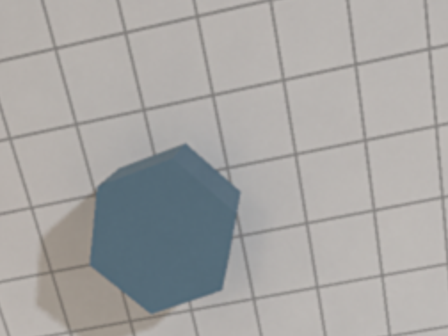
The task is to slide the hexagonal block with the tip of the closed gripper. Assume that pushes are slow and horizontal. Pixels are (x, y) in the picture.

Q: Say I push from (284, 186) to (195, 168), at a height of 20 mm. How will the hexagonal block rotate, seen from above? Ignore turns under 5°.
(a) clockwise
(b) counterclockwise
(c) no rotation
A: b

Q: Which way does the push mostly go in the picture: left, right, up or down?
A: left
